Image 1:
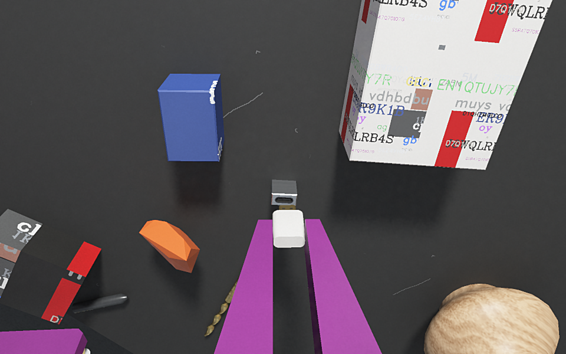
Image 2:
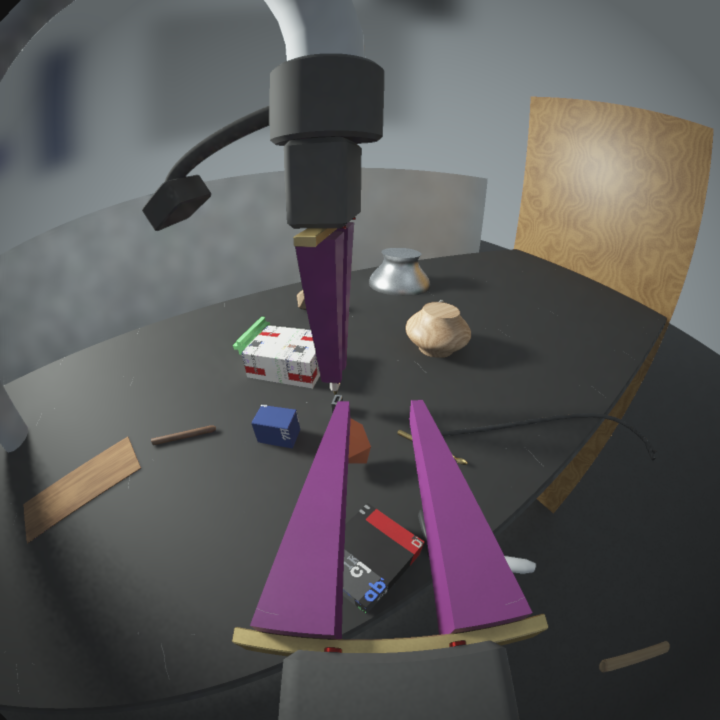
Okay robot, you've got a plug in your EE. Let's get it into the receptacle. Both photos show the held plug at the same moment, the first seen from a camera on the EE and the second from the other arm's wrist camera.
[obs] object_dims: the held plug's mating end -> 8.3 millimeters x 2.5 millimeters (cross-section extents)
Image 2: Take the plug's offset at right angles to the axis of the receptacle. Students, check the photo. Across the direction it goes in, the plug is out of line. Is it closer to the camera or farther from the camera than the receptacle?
Farther
